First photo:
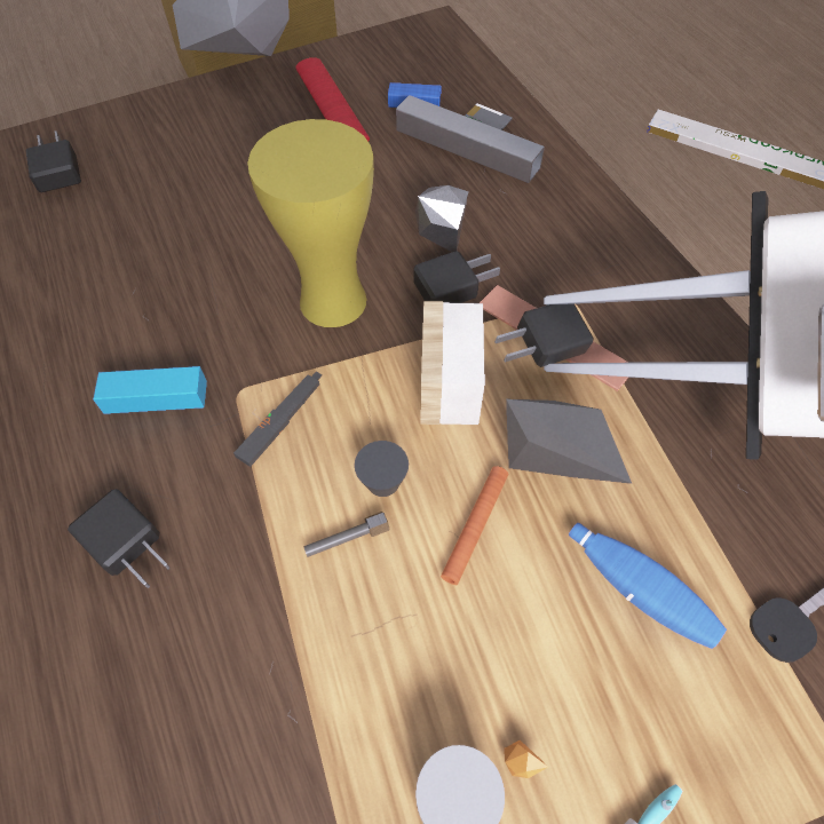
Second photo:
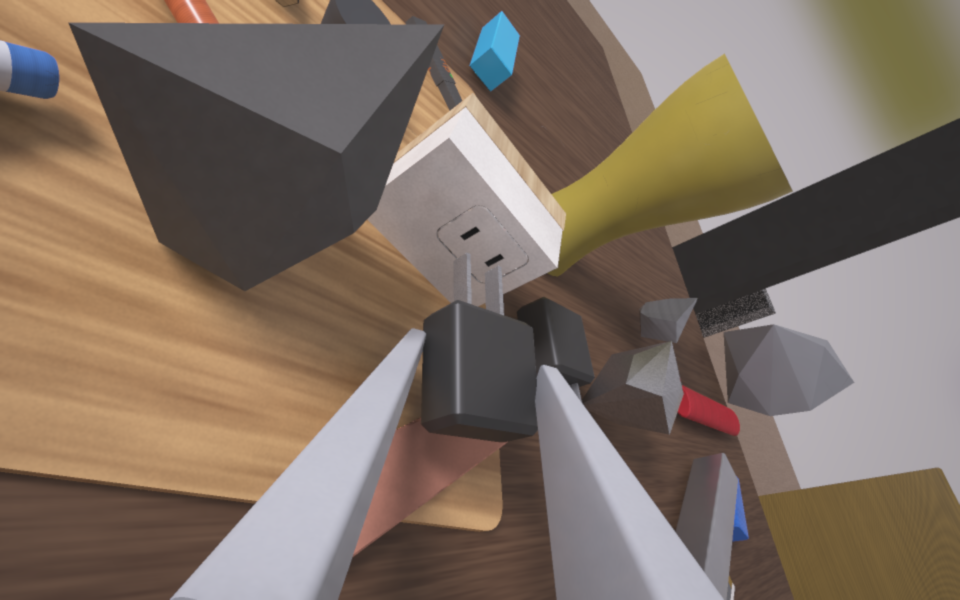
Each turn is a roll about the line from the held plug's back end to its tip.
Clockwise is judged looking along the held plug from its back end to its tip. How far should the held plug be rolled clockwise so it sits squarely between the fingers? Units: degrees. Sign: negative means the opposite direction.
-31

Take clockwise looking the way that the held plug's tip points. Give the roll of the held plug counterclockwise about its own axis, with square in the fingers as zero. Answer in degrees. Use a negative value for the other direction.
-31

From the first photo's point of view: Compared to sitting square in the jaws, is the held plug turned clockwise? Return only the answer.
no

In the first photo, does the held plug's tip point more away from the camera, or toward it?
toward

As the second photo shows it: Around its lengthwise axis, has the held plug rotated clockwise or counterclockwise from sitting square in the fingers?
clockwise
